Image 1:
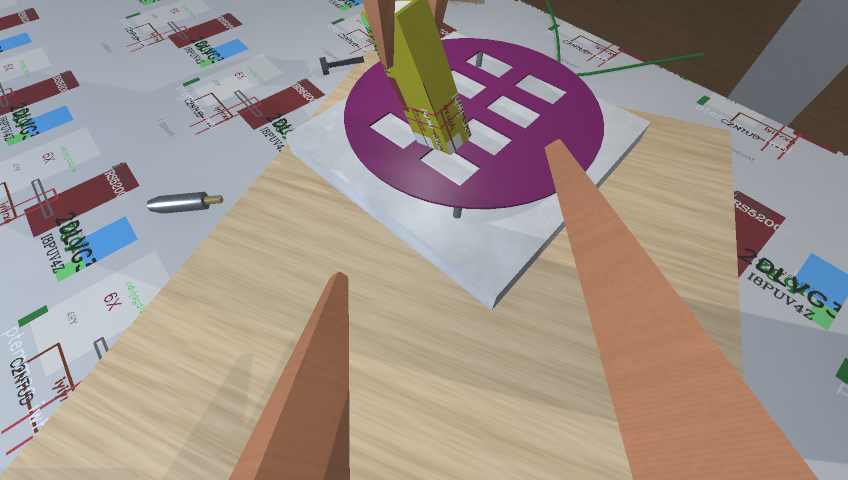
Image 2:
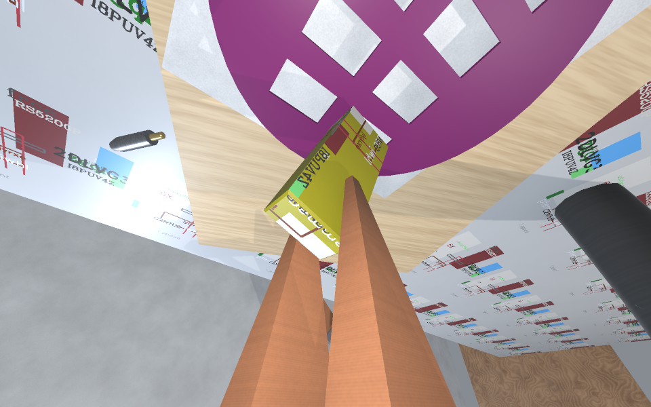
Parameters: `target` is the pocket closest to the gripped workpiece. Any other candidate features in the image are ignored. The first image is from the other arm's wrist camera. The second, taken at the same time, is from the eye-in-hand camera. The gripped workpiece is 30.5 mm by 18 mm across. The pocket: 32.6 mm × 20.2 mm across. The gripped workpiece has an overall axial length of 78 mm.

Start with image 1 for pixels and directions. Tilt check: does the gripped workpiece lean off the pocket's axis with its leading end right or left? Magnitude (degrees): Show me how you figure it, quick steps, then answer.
Leading end at (444, 140)
50 mm back along its center line: (413, 61)
If it were straight, that would be at (447, 61)
The difference has a component of 35.1 px left
At about 2.01 px/mm, that's 35.1 / 2.01 = 17.5 mm
Its tail end leans asin(17.5 / 50) = 20° that way, so its leading end points right
Answer: Right, 20°
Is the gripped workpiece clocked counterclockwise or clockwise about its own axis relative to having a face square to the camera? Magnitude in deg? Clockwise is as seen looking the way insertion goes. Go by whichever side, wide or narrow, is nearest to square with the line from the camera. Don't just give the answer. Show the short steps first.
Across its leading end, its midline runs from (434, 148) to (453, 132)
Square to the camera, that would run from (431, 145) to (456, 135)
So it's rolled about 32° counterclockwise
Answer: Counterclockwise, 32°
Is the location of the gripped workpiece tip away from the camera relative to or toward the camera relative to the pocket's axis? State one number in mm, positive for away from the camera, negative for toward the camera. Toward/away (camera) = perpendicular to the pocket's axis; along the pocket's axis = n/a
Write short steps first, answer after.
Image 1: leading end at (444, 140), pocket at (449, 163)
Image 2: leading end at (360, 135), pocket at (363, 137)
Let g be the gap along the axis, d the offset away from image 1's camera, and s the offset to the right in image 1
s ≈ -4.1 mm
In image 1 it looks 13.0 mm out along the axis: 0.71 g + 0.71 d + 0.01 s = 13.0
In image 2 it looks -1.8 mm out along the axis: 0.56 g - 0.8 d + 0.21 s = -1.8
Solving: g = 10.1 mm, d = 8.3 mm
Answer: 8.3
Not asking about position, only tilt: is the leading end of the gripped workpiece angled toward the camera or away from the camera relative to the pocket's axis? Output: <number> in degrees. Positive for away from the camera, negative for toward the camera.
-6
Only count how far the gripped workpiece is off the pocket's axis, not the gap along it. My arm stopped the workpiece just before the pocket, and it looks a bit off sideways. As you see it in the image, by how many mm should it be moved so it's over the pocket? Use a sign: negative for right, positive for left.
-4.1 mm
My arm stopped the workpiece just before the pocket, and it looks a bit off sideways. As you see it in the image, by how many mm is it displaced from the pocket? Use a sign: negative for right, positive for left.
+4.1 mm
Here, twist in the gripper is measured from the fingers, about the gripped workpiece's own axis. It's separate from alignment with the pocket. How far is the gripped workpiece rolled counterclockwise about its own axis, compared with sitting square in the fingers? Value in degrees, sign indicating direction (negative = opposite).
6
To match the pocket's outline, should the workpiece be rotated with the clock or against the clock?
against
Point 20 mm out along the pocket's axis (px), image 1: (451, 137)
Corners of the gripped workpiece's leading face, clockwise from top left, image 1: (420, 143), (438, 127), (469, 137), (450, 155)
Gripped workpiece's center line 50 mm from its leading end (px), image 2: (331, 185)
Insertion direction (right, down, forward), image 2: [0.00, -0.75, 0.66]
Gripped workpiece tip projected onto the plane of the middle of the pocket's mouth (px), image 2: (358, 126)
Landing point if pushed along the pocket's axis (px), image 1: (443, 153)
